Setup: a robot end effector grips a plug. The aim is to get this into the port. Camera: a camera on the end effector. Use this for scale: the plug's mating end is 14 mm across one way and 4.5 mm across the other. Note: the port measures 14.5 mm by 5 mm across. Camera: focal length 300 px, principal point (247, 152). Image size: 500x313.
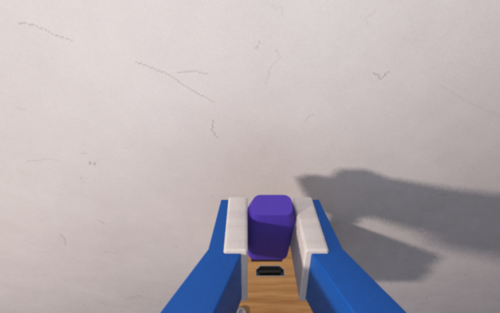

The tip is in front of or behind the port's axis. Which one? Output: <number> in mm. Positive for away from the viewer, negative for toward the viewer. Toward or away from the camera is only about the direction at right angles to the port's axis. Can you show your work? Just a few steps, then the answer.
Tip at (266, 257), port at (270, 270)
Gap along the axis ≈ 23.6 mm
Pushed straight in, it lands at (264, 274)
Its miss has a component of 4.5 px toward the viewer
Scale that way ≈ 1.94 px/mm
Offset = 4.5 / 1.94 = 2.3 mm
=> -2.3

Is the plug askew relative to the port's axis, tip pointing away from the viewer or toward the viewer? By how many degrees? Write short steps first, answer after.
If it were straight, the plug would be seen about 22° from end-on
It's seen about 23° from end-on
Its rear end leans 23 - 22 = 1° away from the viewer, so its tip points toward the viewer
=> Toward, 1°

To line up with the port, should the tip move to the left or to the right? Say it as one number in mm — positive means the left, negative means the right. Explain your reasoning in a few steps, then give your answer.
Tip at (266, 257), port at (270, 270)
Gap along the axis ≈ 23.6 mm
Pushed straight in, it lands at (264, 274)
Its miss has a component of 4.7 px to the left
Scale that way ≈ 1.92 px/mm
Offset = 4.7 / 1.92 = 2.4 mm
=> -2.4

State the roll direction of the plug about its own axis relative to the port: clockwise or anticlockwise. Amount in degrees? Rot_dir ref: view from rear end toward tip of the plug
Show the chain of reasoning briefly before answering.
Across its tip, its midline runs from (251, 257) to (281, 257)
Matched to the port, that would run from (251, 257) to (281, 257)
So it's rolled about 0°
=> 0°
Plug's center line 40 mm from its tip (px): (271, 212)
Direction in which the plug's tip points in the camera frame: [0.00, 0.67, 0.75]
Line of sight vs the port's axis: 19°
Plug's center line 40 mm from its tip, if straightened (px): (270, 214)
